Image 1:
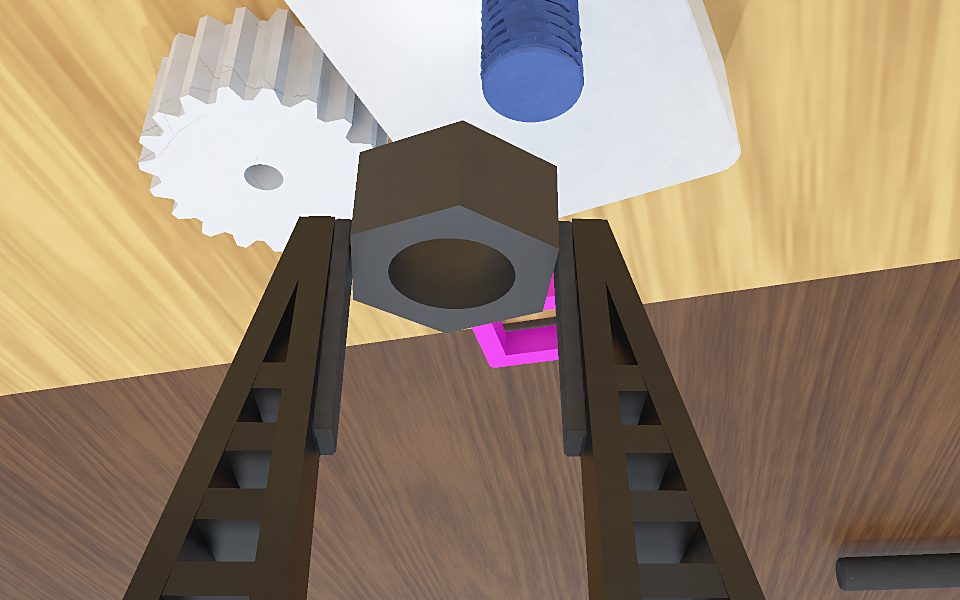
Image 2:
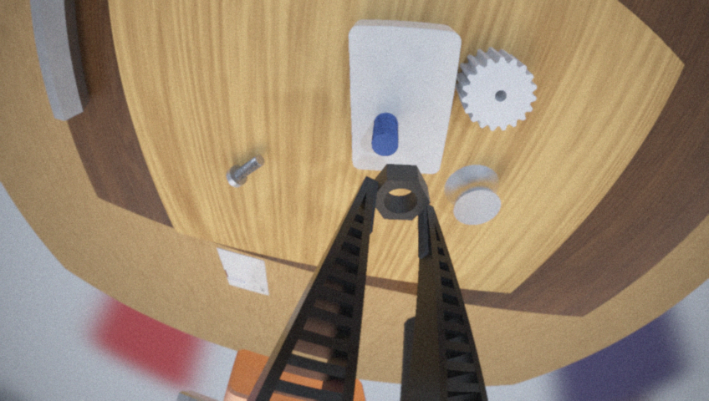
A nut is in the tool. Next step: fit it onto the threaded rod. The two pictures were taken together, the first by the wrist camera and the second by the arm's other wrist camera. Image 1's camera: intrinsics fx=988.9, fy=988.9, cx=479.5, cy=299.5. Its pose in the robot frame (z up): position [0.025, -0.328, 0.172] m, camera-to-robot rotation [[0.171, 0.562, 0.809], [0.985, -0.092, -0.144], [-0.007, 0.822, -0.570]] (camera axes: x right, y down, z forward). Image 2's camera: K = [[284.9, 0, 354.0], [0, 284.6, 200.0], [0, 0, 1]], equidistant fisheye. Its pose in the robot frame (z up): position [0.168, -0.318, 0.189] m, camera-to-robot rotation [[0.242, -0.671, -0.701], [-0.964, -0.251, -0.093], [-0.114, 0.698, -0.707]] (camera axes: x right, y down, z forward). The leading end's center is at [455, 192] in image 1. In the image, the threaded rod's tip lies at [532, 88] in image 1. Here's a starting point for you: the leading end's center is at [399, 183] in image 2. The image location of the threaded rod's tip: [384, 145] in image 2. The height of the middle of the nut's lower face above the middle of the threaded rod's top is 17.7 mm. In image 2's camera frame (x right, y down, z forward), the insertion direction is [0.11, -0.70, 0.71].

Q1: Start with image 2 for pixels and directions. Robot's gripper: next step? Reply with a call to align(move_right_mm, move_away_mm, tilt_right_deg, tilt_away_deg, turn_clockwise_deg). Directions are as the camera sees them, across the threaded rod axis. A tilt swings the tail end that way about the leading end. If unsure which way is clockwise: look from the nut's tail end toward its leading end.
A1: align(-6.4, -5.9, -2, 2, 0)
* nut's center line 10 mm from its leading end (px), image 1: [451, 273]
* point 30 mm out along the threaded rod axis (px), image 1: [539, 305]
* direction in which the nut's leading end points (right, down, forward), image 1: [0.02, -0.85, 0.53]
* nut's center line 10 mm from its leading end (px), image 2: [400, 201]
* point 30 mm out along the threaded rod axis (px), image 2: [382, 193]
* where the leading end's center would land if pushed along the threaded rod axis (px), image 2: [399, 157]
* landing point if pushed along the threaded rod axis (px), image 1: [458, 72]
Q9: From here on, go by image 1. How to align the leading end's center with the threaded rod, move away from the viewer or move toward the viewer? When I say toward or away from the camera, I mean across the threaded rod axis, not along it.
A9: away
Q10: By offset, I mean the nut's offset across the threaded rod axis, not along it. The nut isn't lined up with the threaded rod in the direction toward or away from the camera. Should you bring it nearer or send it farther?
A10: Farther
